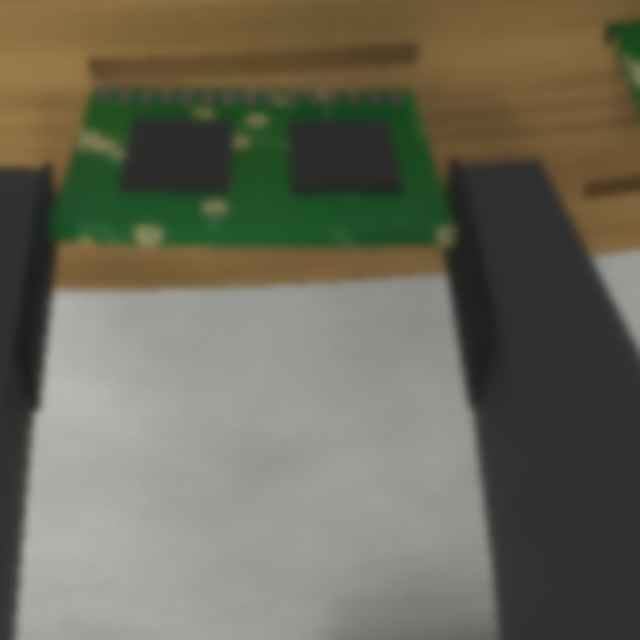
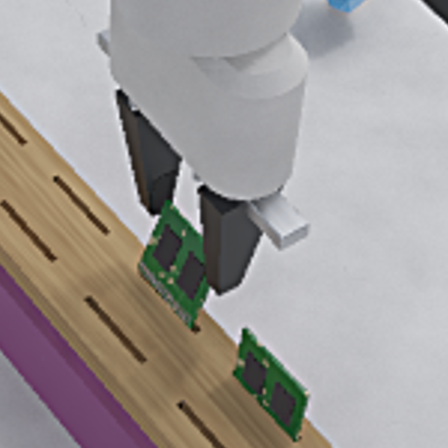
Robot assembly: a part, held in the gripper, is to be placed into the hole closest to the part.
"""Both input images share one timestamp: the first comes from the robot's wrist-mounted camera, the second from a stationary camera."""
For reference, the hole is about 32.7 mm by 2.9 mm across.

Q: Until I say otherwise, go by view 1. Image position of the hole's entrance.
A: (254, 63)
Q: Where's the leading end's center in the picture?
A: (253, 96)
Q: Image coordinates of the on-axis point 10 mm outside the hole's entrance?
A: (256, 131)
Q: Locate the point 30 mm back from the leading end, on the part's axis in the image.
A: (251, 240)
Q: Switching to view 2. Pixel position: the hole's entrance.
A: (168, 300)
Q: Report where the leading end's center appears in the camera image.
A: (164, 297)
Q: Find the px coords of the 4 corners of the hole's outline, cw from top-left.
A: (136, 270), (143, 267), (201, 330), (194, 334)
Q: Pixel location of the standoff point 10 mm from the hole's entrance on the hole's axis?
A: (171, 281)
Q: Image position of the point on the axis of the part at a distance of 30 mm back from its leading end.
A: (194, 230)
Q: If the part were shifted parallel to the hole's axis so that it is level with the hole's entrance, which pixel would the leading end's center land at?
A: (163, 302)
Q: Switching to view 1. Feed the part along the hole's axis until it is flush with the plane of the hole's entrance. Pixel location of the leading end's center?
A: (252, 79)
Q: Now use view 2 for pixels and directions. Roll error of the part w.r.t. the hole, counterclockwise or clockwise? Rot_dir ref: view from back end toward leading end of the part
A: clockwise
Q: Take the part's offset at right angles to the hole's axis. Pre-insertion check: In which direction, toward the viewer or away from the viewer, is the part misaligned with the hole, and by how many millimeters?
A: Toward the viewer, 1.3 mm
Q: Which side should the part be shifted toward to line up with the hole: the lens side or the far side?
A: the far side
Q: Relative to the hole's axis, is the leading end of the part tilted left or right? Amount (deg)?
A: left, 13°
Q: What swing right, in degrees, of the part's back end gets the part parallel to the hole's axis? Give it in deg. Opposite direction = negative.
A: -13
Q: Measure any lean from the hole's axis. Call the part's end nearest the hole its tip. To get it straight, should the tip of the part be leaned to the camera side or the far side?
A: Lean it 14° to the far side.
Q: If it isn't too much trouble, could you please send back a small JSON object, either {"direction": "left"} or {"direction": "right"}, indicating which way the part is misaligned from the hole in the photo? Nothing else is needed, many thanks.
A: {"direction": "left"}
